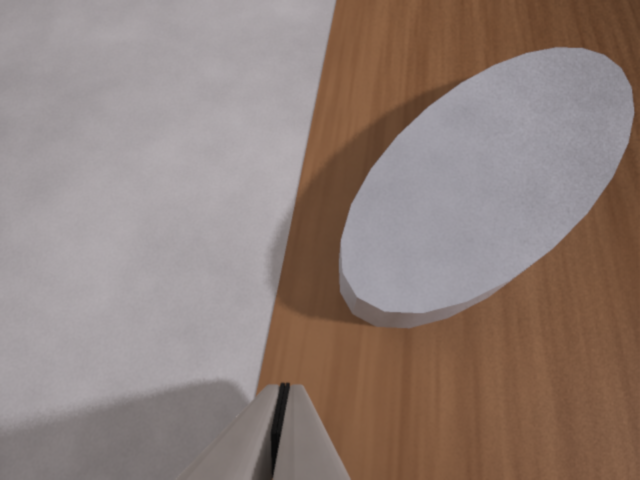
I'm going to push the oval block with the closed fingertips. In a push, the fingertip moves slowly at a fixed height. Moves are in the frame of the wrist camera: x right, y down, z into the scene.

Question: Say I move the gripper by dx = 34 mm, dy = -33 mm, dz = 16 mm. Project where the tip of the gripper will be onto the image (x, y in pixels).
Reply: [403, 270]

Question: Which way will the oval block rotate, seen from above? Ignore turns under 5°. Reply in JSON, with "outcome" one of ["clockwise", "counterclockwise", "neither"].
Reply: {"outcome": "neither"}
